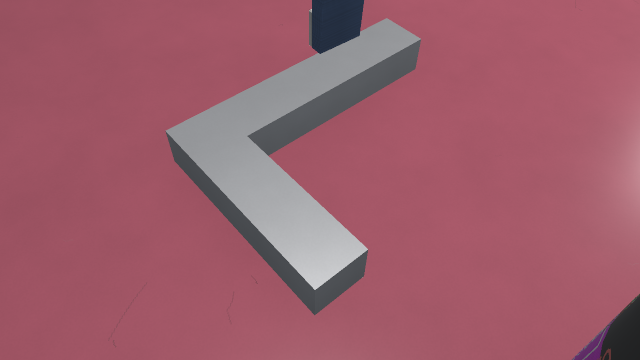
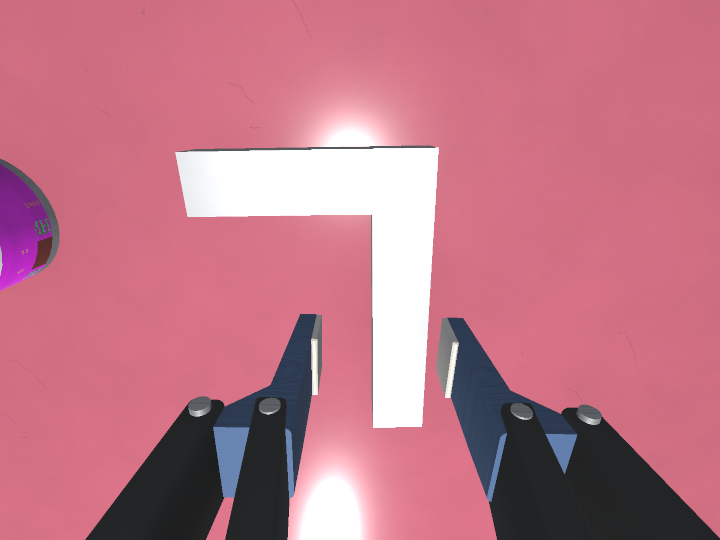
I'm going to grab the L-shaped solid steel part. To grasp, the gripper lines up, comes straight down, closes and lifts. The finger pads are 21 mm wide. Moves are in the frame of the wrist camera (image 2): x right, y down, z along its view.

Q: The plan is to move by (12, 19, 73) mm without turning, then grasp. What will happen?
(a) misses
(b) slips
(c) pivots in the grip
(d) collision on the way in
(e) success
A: c

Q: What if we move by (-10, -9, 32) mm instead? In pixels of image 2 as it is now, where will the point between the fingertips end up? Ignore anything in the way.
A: (353, 307)

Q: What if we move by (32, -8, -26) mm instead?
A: (499, 330)

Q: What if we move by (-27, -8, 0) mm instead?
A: (302, 318)

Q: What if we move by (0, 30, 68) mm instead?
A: (373, 373)

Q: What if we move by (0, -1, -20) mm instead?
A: (384, 351)

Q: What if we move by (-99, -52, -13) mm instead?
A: (69, 185)

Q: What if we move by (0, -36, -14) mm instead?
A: (383, 237)
